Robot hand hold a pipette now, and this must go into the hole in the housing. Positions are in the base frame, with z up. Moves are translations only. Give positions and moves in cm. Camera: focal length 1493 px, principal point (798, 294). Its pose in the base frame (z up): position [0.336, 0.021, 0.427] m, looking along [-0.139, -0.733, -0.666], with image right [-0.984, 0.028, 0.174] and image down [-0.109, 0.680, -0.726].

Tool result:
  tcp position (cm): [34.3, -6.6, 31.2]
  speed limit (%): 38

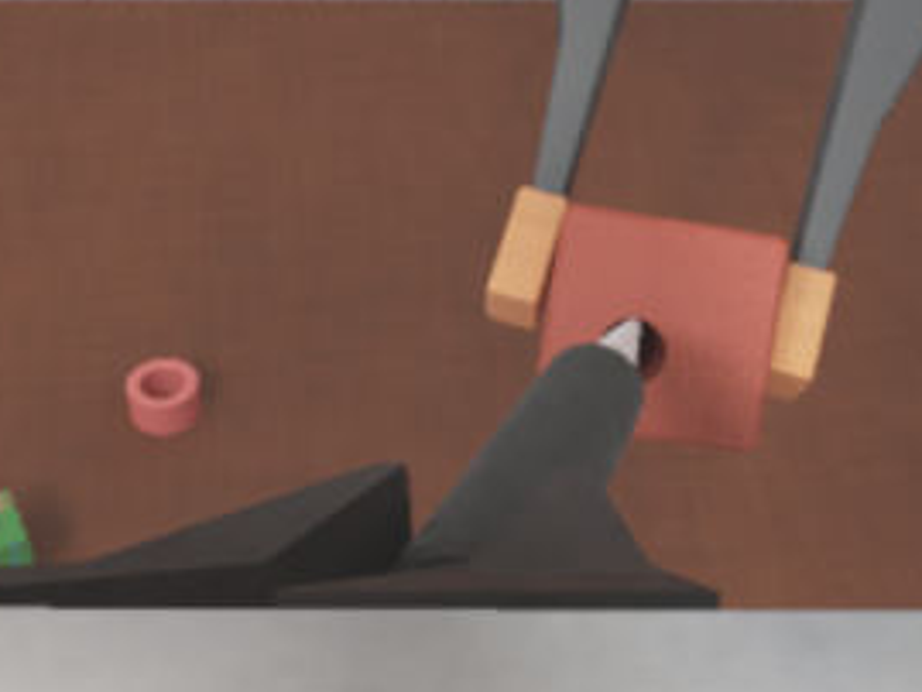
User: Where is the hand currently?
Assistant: [34.3, -6.6, 31.2]
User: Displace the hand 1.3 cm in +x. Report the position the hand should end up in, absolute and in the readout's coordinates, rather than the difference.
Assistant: [35.6, -6.6, 31.2]
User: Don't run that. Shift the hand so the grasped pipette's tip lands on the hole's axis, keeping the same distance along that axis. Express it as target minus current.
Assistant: [0.0, 0.3, -0.3]
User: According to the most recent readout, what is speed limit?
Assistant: 38%
